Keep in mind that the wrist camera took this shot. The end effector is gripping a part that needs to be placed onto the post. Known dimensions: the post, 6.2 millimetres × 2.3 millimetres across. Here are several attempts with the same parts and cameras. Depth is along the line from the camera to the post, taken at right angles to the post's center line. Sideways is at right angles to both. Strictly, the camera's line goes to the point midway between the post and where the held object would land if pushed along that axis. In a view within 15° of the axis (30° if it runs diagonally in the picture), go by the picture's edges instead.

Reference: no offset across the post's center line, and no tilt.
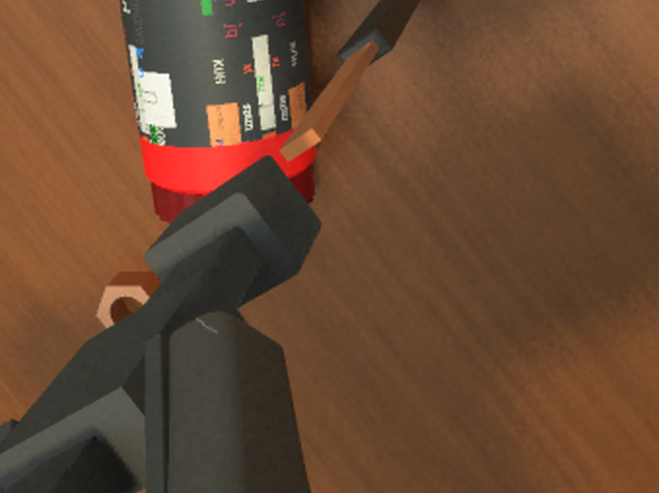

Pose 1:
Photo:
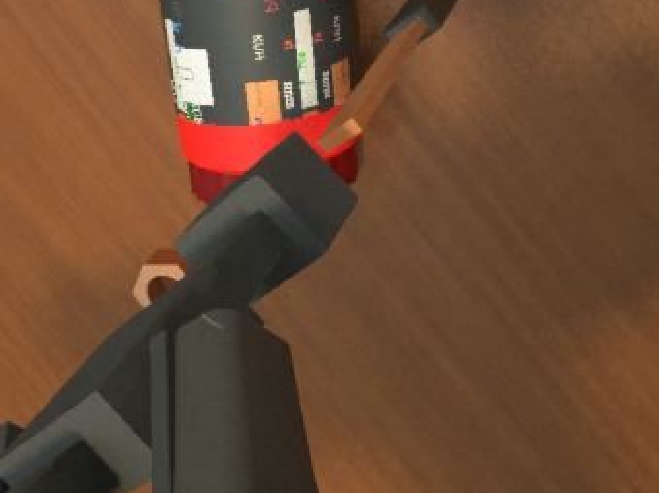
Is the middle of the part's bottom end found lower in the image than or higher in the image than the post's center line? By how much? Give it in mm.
0 mm
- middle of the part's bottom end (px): (284, 198)
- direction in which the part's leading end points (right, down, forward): [0.46, -0.41, 0.79]

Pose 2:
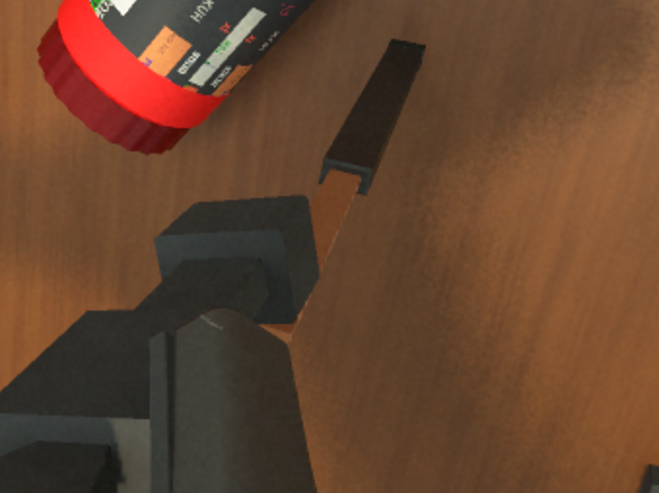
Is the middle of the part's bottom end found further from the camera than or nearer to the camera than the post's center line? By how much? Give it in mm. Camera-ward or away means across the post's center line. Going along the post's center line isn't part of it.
18 mm nearer
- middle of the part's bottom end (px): (255, 240)
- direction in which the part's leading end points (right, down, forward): [0.39, -0.29, 0.87]

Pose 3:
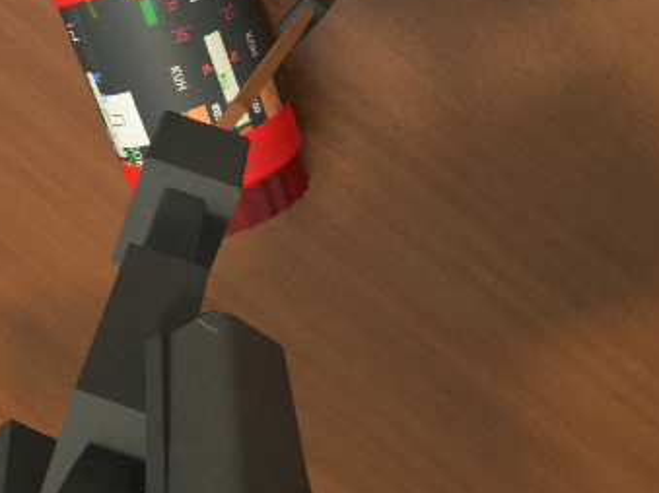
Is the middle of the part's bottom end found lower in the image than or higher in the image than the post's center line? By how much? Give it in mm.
0 mm
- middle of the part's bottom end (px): (190, 174)
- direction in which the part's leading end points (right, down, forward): [0.19, -0.48, 0.85]

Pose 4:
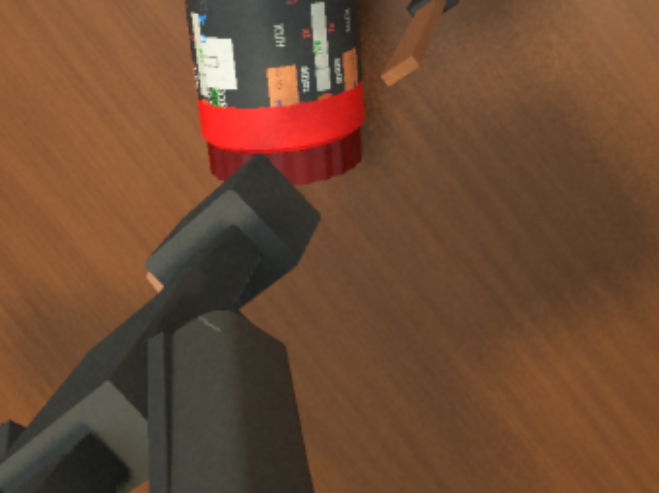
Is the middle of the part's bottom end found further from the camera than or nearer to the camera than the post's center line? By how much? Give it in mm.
9 mm further
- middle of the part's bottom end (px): (249, 219)
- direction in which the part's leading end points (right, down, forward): [0.37, -0.35, 0.86]

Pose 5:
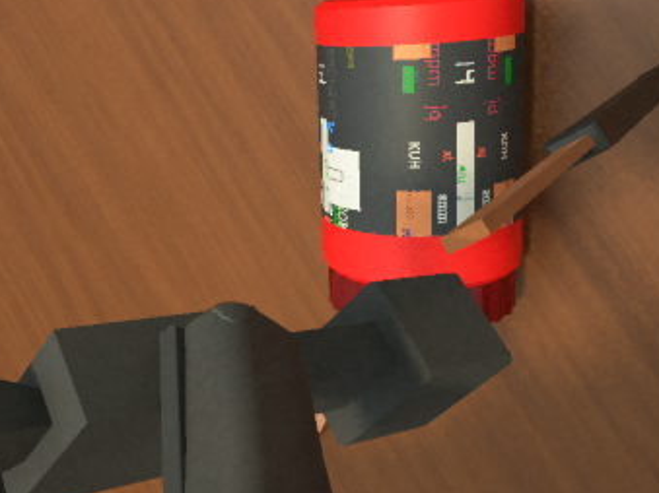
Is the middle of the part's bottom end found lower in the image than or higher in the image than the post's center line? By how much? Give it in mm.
6 mm lower
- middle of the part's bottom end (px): (438, 350)
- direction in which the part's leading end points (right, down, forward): [0.83, -0.02, 0.55]

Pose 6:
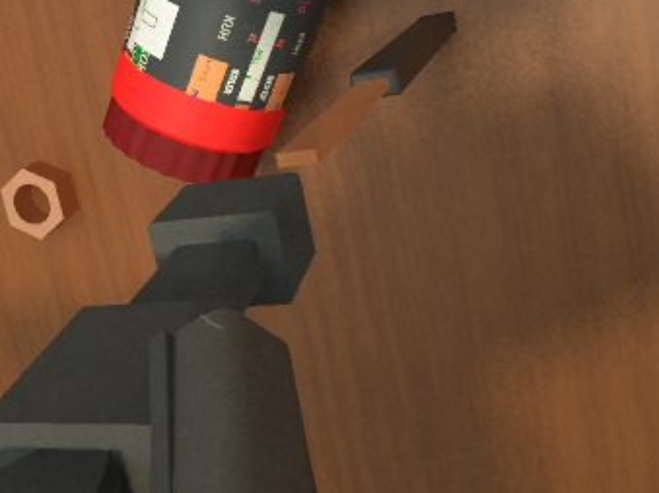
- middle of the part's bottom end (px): (248, 219)
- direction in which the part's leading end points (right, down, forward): [0.37, -0.35, 0.86]

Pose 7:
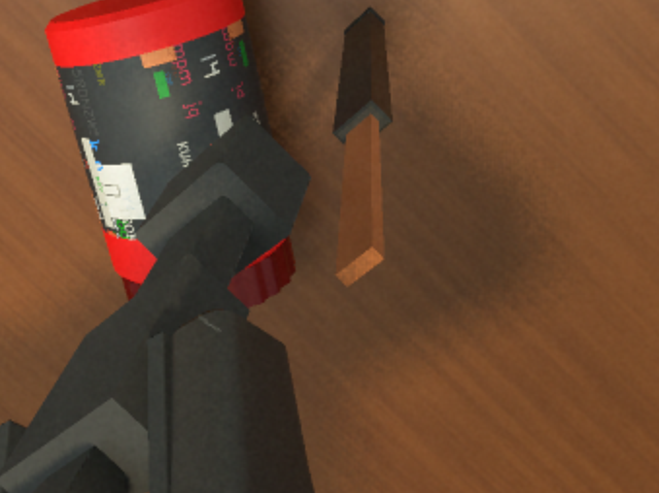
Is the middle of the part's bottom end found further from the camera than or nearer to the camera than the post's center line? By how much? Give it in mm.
12 mm nearer
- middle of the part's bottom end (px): (237, 180)
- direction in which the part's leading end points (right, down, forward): [0.33, -0.46, 0.82]
